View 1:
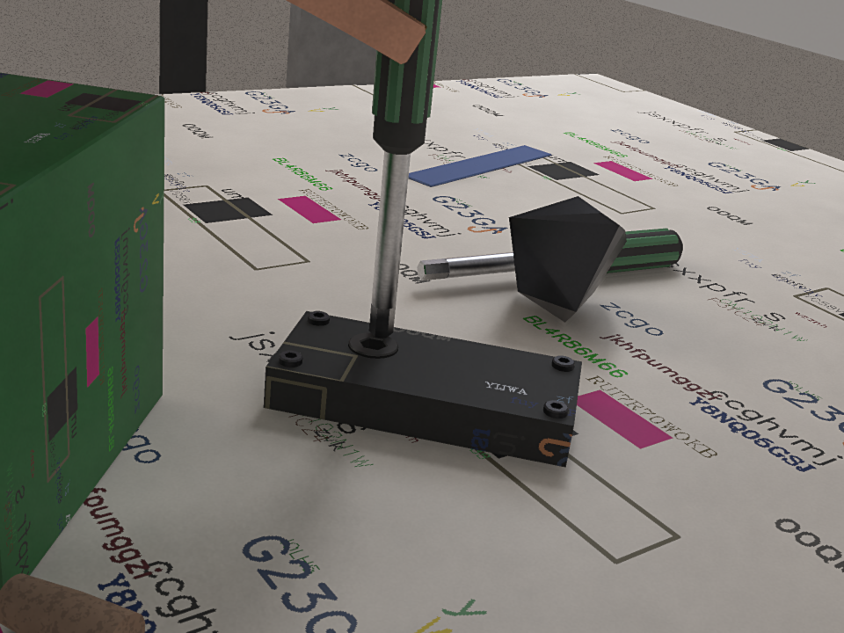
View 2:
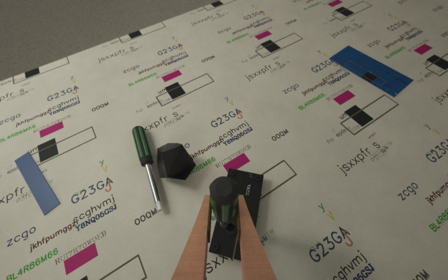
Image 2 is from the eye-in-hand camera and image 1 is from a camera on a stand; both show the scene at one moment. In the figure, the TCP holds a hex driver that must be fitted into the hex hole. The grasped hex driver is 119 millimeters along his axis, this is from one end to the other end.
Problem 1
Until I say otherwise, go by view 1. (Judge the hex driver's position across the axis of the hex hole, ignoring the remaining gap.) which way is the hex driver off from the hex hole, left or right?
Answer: right
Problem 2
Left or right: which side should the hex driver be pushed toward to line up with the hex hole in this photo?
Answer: left
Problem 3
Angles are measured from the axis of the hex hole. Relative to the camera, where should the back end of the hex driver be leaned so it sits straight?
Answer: Away from the camera
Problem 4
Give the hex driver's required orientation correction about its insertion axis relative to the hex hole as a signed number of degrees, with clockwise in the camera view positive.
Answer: 14°
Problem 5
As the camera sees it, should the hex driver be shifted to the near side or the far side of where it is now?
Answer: the near side
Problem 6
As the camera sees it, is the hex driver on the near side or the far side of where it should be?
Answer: the far side
